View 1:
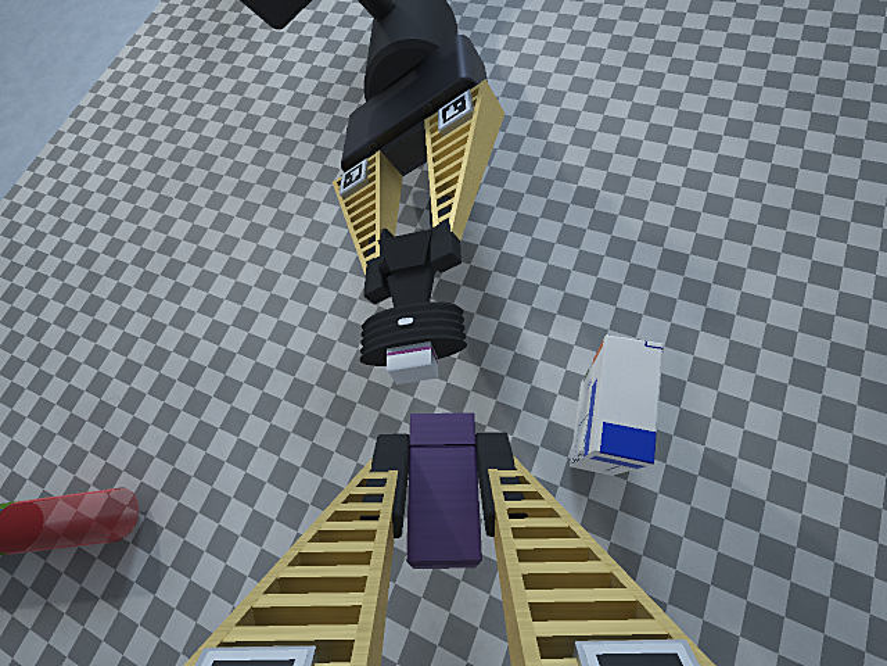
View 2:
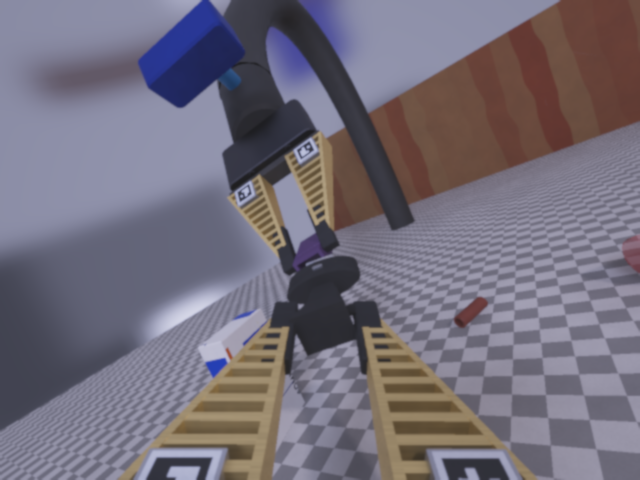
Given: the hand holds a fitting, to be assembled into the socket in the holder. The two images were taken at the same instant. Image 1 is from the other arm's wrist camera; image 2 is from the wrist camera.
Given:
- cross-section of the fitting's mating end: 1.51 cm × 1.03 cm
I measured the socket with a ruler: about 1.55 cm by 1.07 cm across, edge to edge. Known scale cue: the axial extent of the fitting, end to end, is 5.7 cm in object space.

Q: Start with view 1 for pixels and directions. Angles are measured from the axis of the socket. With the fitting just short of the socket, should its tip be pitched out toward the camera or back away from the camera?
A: Back away from the camera
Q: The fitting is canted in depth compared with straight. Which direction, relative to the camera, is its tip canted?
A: Toward the camera
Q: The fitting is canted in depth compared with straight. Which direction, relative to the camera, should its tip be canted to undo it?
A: Away from the camera
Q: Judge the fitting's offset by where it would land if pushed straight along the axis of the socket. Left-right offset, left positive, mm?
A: 10 mm
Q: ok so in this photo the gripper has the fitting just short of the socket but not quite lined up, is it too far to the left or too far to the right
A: too far to the left
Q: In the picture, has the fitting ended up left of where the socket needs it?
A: Yes
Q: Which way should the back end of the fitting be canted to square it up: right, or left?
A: It should be canted right.
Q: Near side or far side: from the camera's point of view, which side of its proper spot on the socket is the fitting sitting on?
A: Near side
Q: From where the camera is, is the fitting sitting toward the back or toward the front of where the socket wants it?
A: front
